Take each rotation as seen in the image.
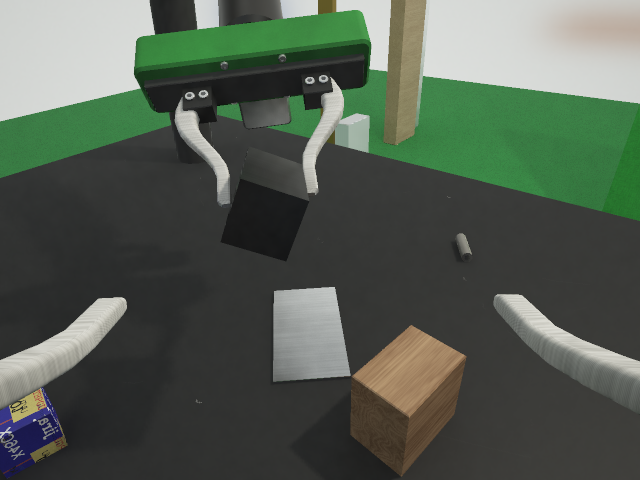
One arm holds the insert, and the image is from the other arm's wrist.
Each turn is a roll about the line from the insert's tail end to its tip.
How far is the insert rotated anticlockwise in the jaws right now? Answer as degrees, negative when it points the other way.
-27
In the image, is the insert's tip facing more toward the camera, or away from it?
toward
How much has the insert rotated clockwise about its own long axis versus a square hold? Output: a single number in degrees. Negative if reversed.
27
